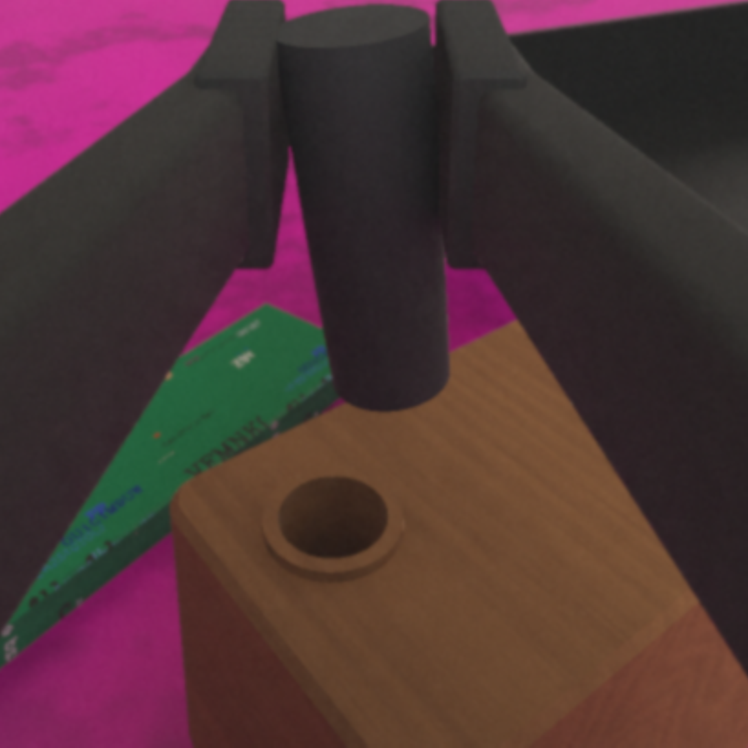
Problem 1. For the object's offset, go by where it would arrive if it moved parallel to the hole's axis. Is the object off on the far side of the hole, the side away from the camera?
No
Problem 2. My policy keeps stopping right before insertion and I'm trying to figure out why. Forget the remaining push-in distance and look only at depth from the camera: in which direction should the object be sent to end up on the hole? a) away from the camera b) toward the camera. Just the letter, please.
a
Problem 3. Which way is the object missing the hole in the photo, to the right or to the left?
It's missing it to the right.
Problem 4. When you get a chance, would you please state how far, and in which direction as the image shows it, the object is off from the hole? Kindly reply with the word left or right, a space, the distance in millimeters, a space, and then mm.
right 6.5 mm
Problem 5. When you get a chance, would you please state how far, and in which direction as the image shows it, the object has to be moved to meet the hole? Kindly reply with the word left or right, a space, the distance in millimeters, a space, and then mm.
left 6.5 mm
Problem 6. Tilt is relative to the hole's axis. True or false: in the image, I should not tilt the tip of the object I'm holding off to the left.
False
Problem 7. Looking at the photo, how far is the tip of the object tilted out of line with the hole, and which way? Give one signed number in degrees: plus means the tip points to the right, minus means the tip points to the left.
6°
